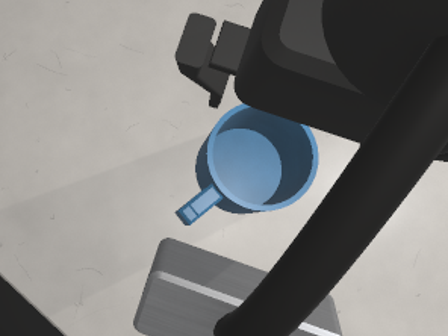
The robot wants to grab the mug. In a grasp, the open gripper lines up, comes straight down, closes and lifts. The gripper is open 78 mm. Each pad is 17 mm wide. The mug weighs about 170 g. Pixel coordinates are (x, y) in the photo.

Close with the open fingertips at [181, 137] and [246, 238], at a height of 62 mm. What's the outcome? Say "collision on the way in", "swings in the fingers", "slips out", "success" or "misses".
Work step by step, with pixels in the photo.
Way in: clear.
The fingers overlap it by 18 mm from their tips.
Width at the pads: 25 mm
Once gripped, the pads press on it head-on.
Weight: about 170 g
Center of mass: [241, 169], 26 mm horizontally from the middle of where it's gripped
The pads can hold that.
Answer: success
